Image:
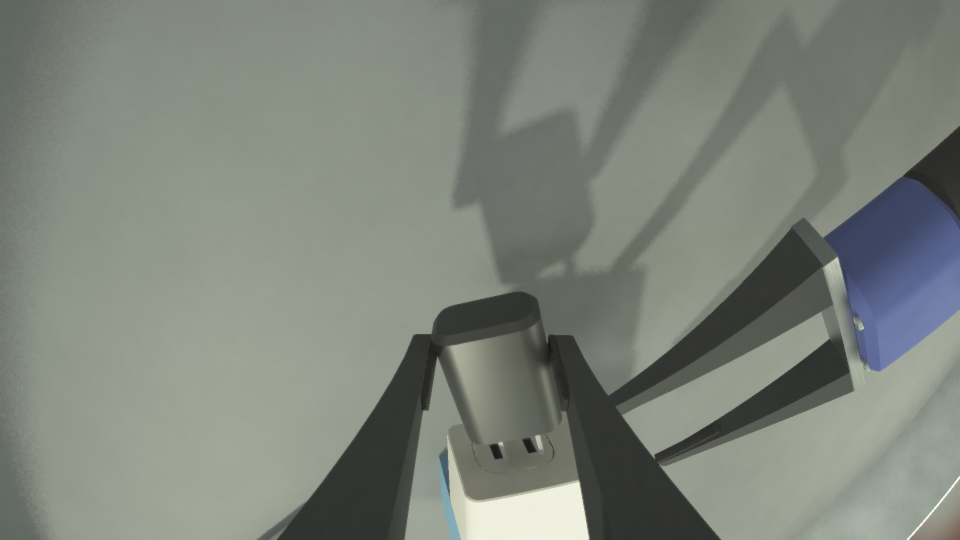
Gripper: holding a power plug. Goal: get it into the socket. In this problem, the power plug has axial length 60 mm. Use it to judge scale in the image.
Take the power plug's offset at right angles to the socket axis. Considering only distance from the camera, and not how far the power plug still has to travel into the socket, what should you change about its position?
Move it farther from the camera

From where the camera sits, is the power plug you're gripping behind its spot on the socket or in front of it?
In front

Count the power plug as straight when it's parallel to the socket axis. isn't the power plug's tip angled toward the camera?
no

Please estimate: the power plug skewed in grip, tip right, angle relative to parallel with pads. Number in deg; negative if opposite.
+14

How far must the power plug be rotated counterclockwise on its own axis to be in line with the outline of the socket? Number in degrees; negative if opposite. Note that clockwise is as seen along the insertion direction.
+14

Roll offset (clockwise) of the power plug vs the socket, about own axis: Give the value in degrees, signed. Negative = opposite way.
+14

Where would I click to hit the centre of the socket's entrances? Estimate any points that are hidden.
(512, 448)

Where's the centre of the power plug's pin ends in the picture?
(523, 452)

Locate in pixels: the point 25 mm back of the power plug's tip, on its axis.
(509, 402)

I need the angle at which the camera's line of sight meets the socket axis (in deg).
46

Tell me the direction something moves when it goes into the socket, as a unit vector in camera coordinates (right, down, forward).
[-0.01, 0.93, 0.38]

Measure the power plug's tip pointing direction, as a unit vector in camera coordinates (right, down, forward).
[0.24, 0.87, 0.42]

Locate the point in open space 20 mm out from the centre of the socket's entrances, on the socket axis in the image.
(515, 407)

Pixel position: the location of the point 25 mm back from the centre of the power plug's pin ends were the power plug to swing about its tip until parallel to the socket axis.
(528, 397)

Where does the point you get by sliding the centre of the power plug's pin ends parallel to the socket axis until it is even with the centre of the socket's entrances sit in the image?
(523, 459)
